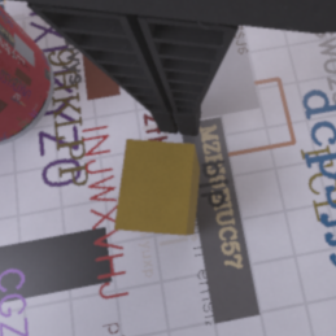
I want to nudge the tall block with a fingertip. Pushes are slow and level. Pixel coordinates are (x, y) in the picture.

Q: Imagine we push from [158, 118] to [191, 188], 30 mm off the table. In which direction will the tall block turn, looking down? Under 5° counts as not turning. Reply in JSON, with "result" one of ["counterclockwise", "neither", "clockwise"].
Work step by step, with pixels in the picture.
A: In the picture, it goes mostly down.
The center of mass is at [165, 193].
The push's line passes right of the center of mass.
Pushing down, right of the center of mass, turns it clockwise.
Answer: {"result": "clockwise"}
